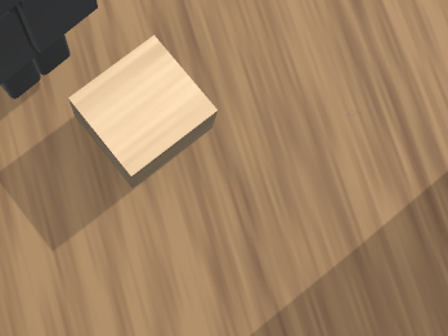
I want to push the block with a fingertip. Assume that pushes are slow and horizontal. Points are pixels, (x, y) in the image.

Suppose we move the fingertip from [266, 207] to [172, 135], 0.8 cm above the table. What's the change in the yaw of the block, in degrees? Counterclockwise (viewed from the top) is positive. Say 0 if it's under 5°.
0
